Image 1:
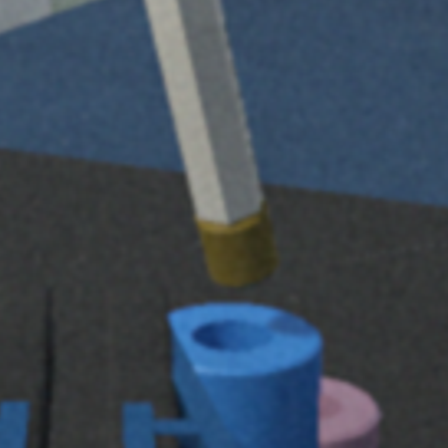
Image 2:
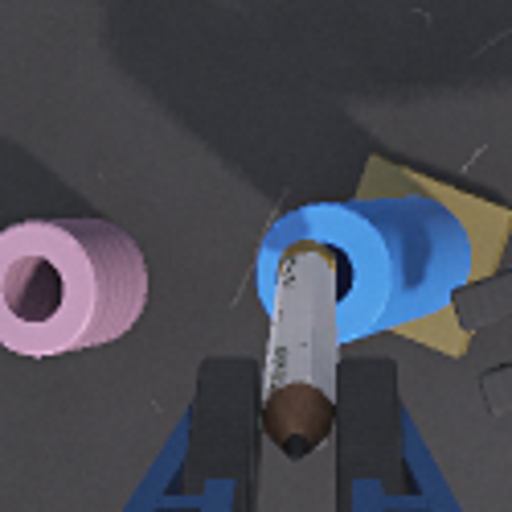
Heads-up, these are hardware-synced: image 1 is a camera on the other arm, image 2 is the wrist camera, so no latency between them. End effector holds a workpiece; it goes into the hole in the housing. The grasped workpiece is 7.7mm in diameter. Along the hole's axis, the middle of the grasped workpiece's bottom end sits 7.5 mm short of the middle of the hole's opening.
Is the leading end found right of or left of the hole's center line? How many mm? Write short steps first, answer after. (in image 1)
Leading end at x=245, y=272, hole at x=232, y=335
Gap along the axis ≈ 7.5 mm
Pushed straight in, it lands at x=245, y=337
Its miss has a component of 13.0 px right
Scale that way ≈ 9.2 px/mm
Offset = 13.0 / 9.2 = 1.4 mm
Answer: Right, 1.4 mm

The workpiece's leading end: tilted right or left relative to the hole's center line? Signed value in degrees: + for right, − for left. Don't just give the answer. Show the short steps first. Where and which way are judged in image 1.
Leading end at x=245, y=272
30 mm back along its center line: x=189, y=28
If it were straight, that would be at x=248, y=0
The difference has a component of 58.1 px left
At about 9.77 px/mm, that's 58.1 / 9.77 = 5.9 mm
Its rear end leans asin(5.9 / 30) = 11° that way, so its leading end points right
Answer: 11

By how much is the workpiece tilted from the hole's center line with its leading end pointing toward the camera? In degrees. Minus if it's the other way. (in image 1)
-14
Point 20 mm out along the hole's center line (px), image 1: x=233, y=159
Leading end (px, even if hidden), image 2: x=307, y=266
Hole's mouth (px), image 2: x=322, y=274
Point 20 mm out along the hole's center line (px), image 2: x=277, y=283
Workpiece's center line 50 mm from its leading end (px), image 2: x=301, y=354
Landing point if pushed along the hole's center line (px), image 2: x=323, y=263
